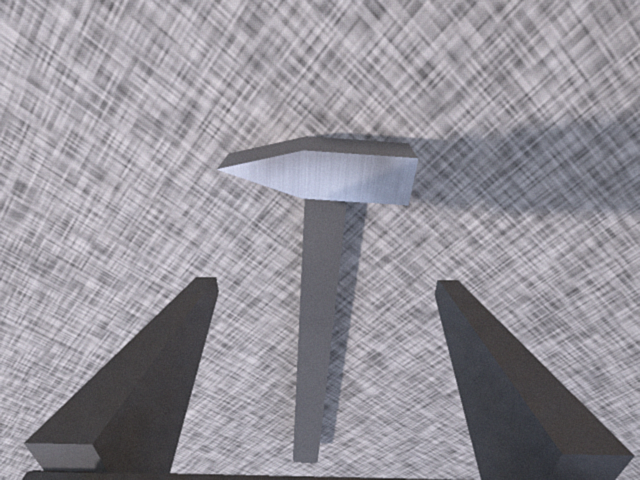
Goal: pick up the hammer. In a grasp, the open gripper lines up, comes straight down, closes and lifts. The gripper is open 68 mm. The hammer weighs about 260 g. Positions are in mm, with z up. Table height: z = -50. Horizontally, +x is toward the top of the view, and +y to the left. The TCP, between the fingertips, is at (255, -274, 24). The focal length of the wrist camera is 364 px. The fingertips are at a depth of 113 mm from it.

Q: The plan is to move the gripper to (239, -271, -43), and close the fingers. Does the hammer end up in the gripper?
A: Yes

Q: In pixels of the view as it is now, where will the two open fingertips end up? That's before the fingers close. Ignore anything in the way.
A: (251, 224) and (390, 225)

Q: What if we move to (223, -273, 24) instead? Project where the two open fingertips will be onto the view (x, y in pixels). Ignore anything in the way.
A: (228, 355) and (419, 358)
